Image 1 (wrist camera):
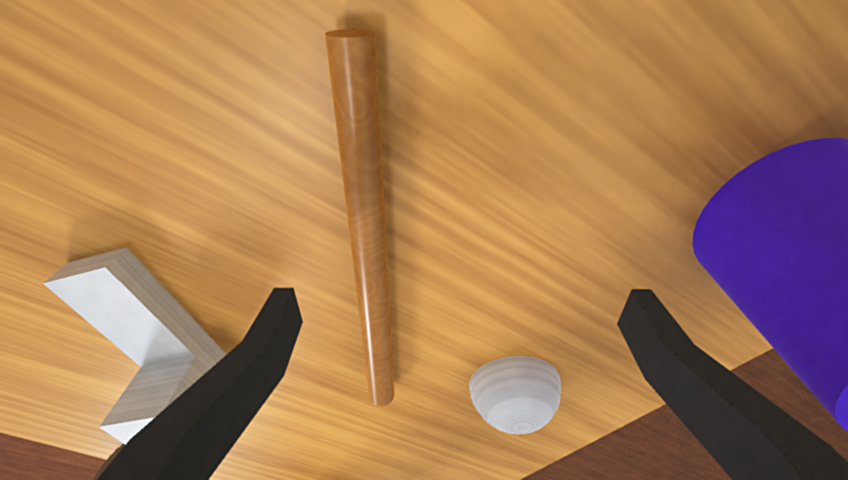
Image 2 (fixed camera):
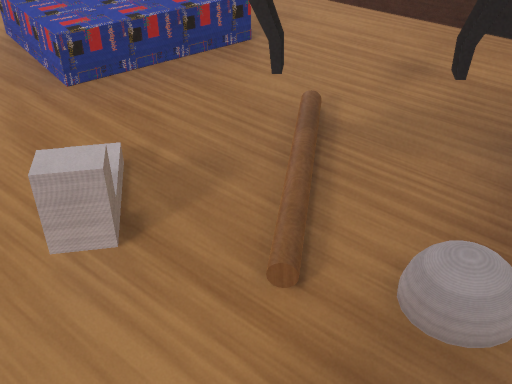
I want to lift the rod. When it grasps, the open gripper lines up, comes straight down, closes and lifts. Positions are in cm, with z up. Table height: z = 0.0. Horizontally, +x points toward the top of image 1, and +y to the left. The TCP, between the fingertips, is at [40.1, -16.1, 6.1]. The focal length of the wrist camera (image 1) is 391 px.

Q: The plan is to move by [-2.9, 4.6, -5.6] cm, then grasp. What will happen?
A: It's held firmly, and lifts cleanly.

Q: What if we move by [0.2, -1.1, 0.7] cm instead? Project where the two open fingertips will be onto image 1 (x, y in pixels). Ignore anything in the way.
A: [328, 316] and [672, 318]

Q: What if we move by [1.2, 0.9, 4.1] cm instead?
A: [199, 400] and [676, 404]

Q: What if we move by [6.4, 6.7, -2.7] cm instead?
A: [48, 77] and [415, 76]

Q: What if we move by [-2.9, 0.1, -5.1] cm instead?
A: [338, 270] and [560, 271]

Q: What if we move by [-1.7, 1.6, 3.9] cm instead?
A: [211, 454] and [601, 458]

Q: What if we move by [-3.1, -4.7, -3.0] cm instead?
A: [438, 307] and [683, 309]

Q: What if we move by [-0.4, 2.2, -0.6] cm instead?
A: [242, 301] and [548, 302]
